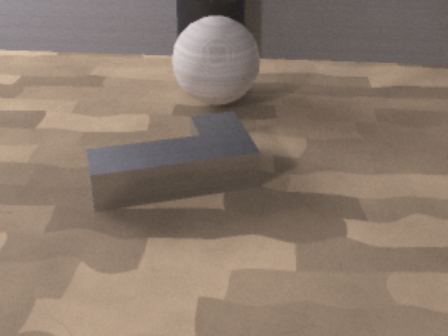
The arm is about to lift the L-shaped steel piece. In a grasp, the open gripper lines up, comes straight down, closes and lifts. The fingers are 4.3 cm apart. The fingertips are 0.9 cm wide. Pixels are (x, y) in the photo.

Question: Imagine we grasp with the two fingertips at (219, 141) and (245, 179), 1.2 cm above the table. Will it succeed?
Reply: No.
